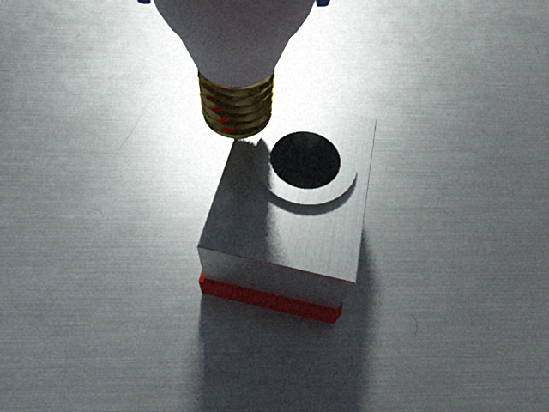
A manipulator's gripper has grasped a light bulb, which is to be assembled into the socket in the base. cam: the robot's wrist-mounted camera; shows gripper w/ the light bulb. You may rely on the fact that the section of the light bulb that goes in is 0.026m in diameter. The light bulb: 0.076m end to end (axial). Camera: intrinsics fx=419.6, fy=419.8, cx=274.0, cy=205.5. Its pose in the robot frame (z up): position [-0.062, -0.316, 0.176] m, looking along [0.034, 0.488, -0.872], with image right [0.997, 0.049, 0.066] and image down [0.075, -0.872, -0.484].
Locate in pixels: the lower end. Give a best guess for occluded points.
(237, 113)
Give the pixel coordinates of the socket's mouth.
(305, 158)
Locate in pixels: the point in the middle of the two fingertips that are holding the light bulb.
(234, 1)
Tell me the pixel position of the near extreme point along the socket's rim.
(304, 189)
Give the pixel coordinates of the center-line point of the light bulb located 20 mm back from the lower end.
(236, 71)
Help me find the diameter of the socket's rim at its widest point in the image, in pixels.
71
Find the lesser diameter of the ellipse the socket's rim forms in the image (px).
57
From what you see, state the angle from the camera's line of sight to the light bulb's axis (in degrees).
42
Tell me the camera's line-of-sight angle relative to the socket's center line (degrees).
36
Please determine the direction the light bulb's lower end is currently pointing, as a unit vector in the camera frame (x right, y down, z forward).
[-0.06, 0.49, 0.87]
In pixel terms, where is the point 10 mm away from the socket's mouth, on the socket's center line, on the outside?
(309, 142)
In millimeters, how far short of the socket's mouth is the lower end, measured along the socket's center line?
8.7 mm
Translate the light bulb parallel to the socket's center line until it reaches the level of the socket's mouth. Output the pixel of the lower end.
(237, 128)
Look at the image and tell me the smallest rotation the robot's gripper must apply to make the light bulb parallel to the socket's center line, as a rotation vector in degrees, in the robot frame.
[0, 0, 0]
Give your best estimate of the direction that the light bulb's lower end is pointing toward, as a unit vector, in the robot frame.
[0.00, -0.01, -1.00]
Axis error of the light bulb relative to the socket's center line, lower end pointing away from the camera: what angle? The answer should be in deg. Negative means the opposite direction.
0
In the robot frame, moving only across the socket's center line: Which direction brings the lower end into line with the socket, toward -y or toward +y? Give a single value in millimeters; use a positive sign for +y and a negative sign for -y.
-11.6
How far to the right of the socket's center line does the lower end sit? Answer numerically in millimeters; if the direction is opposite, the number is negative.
-26.7
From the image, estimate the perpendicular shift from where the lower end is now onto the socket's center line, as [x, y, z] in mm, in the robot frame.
[26.4, -11.6, 0.0]
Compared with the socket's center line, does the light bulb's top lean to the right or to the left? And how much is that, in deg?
0°
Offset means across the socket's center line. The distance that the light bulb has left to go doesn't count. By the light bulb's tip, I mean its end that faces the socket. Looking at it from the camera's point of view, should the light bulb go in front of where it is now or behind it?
front
